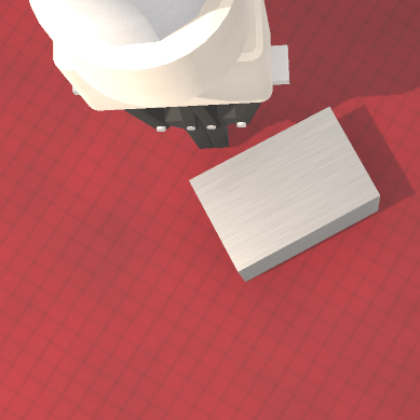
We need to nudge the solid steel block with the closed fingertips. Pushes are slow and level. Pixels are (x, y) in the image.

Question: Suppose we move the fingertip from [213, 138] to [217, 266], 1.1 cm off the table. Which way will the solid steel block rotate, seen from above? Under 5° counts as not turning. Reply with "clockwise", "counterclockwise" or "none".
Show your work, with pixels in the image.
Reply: In the image, it goes mostly down.
The center of mass is at [286, 196].
The push's line passes left of the center of mass.
Pushing down, left of the center of mass, turns it counterclockwise.
Answer: counterclockwise
